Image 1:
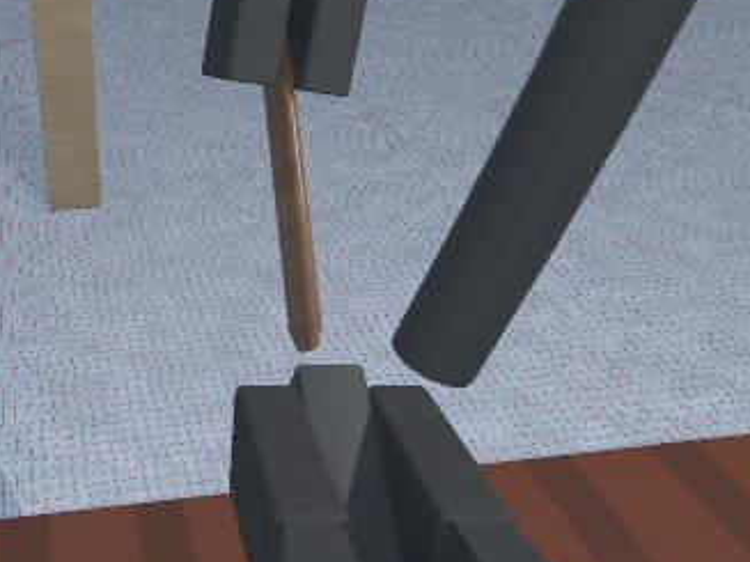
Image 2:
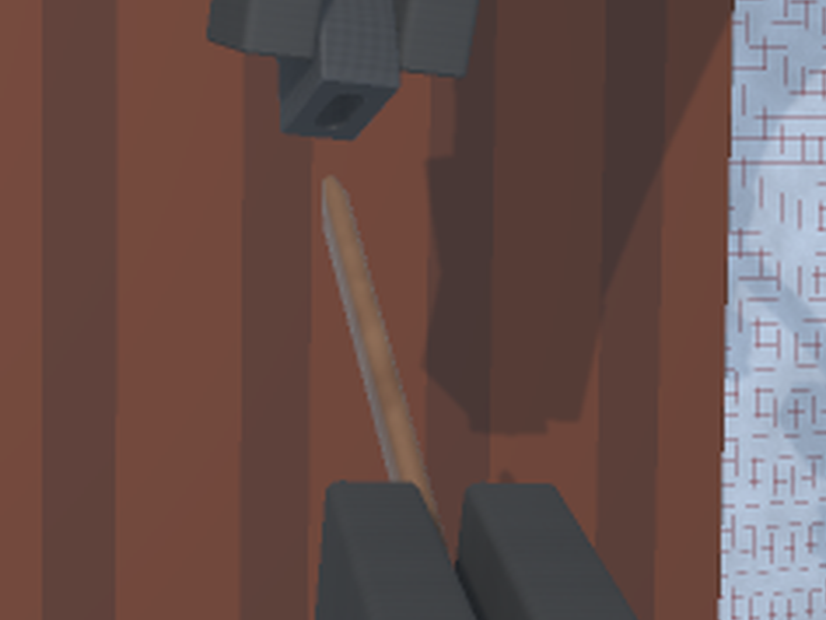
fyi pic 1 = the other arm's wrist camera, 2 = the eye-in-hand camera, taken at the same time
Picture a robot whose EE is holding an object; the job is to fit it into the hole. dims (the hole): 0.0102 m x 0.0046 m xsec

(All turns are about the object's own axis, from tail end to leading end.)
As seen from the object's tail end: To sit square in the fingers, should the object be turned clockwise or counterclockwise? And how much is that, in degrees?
7.2° clockwise
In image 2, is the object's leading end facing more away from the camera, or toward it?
Away
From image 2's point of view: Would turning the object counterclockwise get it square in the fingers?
No
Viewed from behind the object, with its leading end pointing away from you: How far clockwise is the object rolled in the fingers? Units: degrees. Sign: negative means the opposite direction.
-7.2
